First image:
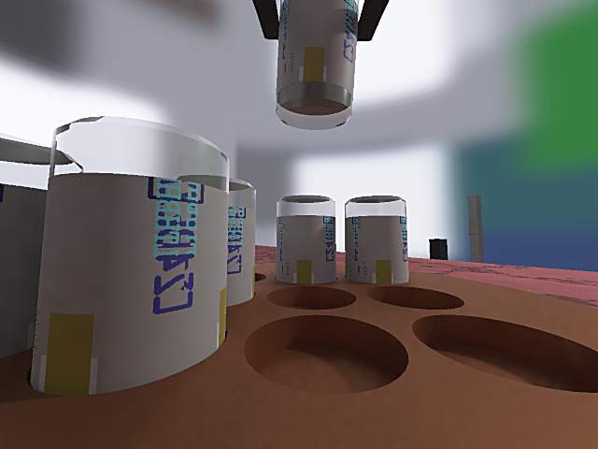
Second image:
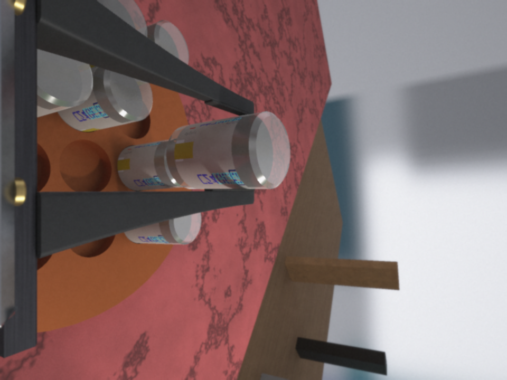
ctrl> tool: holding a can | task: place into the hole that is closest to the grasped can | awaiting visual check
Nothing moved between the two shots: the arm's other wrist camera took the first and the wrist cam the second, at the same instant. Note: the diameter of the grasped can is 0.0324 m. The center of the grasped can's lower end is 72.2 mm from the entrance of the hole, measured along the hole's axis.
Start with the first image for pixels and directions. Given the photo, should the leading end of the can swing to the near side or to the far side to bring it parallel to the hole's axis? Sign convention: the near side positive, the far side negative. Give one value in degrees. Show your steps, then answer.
If it were straight, the can would be seen about 117° from end-on
It's seen about 109° from end-on
Its back end leans 117 - 109 = 8° to the near side, so its leading end points to the far side
Answer: 8
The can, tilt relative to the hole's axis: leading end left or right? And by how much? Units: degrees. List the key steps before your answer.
Leading end at [313, 119]
30 mm back along its center line: [317, 46]
If it were straight, that would be at [312, 53]
The difference has a component of 4.1 px right
At about 2.34 px/mm, that's 4.1 / 2.34 = 1.8 mm
Its back end leans asin(1.8 / 30) = 3° that way, so its leading end points left
Answer: left, 3 degrees
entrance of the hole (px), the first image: [310, 295]
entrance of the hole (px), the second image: [87, 167]
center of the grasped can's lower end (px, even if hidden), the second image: [188, 157]
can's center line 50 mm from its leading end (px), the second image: [272, 150]
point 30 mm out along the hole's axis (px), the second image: [122, 162]
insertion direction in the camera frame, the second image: [-0.90, 0.06, 0.44]
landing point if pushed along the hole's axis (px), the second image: [96, 169]
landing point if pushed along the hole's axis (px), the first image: [313, 292]
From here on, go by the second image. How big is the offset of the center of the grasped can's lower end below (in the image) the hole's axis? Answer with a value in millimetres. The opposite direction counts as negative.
2.2
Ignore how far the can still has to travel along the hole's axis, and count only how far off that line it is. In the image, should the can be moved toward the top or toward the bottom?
Top
